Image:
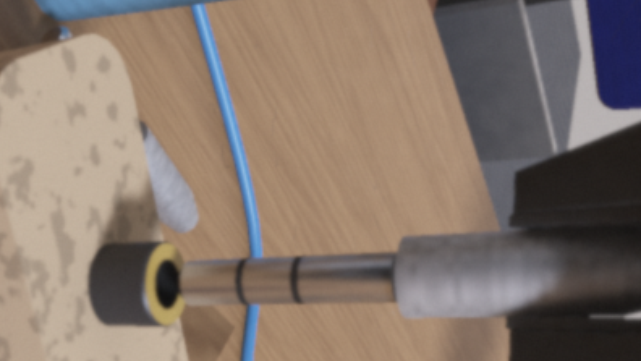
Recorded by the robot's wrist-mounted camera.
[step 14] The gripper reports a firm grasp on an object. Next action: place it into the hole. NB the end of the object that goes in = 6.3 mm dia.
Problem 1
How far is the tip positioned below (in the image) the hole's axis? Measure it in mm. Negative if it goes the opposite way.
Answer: 0
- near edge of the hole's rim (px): (153, 284)
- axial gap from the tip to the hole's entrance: 1 mm
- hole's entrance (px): (167, 284)
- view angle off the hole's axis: 60 degrees
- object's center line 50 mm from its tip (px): (594, 271)
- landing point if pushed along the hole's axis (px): (176, 283)
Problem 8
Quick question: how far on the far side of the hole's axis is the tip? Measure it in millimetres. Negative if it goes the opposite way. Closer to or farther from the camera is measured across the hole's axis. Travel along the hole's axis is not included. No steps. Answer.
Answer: 3
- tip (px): (184, 283)
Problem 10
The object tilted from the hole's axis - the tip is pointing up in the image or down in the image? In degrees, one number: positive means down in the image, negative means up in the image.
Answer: 1
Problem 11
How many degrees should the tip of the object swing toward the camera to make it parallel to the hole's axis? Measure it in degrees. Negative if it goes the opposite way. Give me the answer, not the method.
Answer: -3
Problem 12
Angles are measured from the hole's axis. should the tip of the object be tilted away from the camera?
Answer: yes
